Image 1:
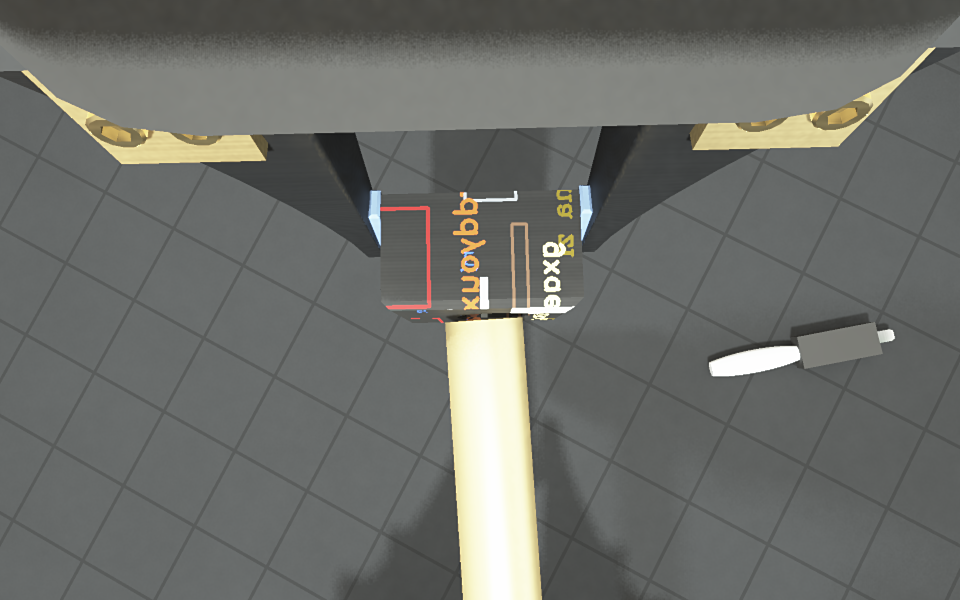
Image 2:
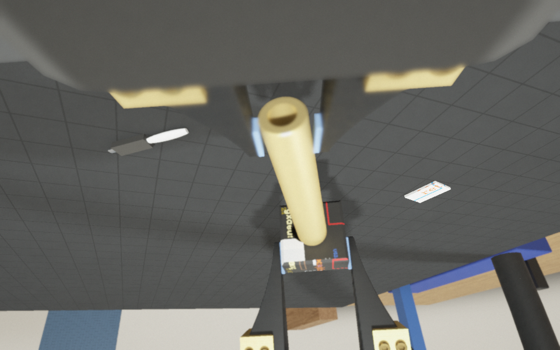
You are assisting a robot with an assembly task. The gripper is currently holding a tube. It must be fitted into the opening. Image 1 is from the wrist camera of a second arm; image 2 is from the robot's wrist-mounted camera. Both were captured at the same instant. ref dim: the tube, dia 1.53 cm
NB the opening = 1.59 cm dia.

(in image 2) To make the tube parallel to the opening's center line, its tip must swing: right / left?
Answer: left
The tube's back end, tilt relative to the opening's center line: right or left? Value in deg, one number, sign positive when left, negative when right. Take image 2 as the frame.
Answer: 2
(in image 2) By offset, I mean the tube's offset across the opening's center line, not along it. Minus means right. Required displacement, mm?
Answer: 2.8 mm
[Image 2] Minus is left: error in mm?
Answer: 2.8 mm
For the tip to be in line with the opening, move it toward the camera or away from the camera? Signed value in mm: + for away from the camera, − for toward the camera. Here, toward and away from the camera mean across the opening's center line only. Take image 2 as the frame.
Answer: 3.2
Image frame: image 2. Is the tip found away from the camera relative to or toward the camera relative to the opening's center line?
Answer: toward
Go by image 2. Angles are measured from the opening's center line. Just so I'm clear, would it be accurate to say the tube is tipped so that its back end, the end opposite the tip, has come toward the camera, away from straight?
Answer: No
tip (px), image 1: (483, 319)
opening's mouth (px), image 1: (498, 316)
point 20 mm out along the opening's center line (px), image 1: (501, 416)
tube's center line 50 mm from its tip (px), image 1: (501, 576)
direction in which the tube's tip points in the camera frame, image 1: [-0.07, -1.00, 0.03]
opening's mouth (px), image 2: (305, 227)
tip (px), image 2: (311, 231)
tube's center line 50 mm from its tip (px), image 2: (300, 185)
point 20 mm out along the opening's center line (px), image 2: (303, 214)
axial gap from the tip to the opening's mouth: 0.8 mm
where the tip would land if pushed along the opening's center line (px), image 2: (312, 232)
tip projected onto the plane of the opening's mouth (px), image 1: (483, 315)
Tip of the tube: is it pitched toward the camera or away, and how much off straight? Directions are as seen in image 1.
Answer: Toward, 4°
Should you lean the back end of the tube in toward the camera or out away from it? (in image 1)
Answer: toward
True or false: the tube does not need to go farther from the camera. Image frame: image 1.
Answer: False
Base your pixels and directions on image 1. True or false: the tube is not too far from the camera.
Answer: True
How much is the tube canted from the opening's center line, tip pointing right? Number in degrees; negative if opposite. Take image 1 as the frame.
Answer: -2
